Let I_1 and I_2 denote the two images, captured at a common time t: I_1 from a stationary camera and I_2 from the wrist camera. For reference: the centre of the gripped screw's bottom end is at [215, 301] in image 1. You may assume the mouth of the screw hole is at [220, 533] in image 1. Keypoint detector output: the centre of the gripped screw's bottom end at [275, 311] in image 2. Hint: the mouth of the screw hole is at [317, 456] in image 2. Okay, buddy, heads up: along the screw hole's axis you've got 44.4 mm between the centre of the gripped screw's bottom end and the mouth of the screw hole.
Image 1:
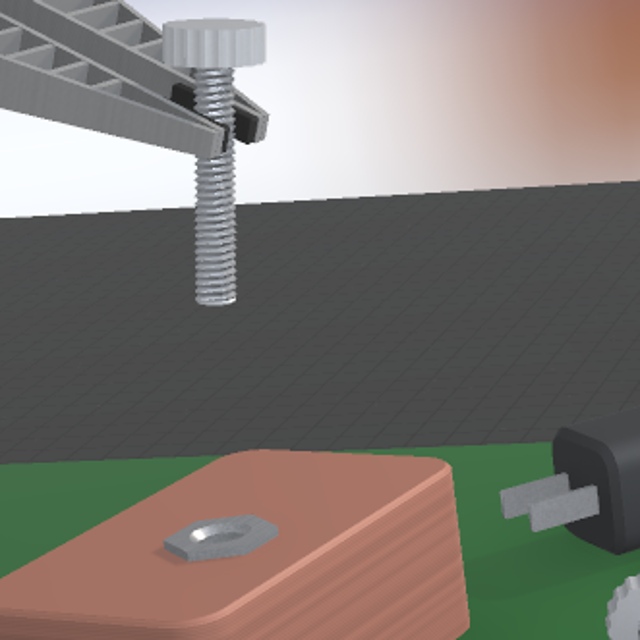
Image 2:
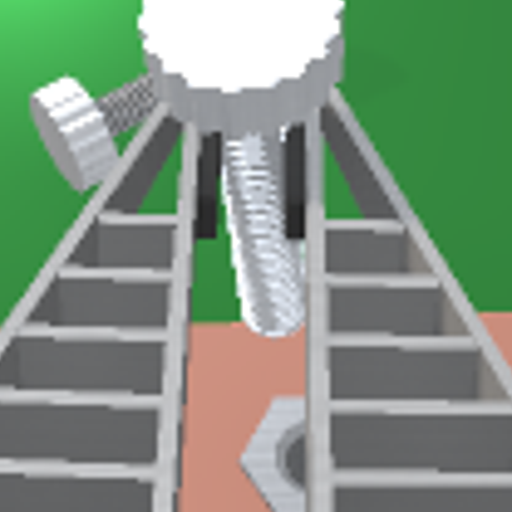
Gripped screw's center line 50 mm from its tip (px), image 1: [214, 43]
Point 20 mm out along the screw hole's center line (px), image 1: [206, 434]
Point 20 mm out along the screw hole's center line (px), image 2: [324, 400]
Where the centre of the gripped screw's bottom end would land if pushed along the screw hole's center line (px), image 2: [267, 451]
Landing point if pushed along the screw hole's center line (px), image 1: [245, 521]
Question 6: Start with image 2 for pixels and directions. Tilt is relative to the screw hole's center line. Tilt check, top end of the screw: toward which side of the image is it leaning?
Left
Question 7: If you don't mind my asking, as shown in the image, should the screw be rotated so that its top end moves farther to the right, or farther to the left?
Its top end should move 5° farther to the right.
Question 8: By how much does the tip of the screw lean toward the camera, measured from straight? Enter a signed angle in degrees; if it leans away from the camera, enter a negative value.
5°
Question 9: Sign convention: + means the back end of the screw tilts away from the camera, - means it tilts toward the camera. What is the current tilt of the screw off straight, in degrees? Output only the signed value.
+5
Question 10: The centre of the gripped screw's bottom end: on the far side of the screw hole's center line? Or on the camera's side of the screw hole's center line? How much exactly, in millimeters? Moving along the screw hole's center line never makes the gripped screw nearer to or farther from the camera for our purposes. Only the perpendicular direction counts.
Far side, 0.1 mm
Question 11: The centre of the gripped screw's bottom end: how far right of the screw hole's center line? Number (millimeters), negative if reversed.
-7.1
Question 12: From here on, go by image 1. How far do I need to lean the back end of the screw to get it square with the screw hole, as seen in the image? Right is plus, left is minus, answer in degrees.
-7°
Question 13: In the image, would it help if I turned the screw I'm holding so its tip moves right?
Yes
